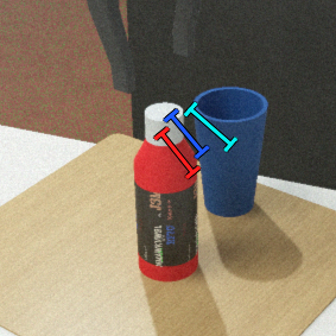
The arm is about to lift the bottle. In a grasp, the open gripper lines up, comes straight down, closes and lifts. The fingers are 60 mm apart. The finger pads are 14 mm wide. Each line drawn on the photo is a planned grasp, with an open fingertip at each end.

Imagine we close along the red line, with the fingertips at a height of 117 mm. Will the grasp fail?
Yes.
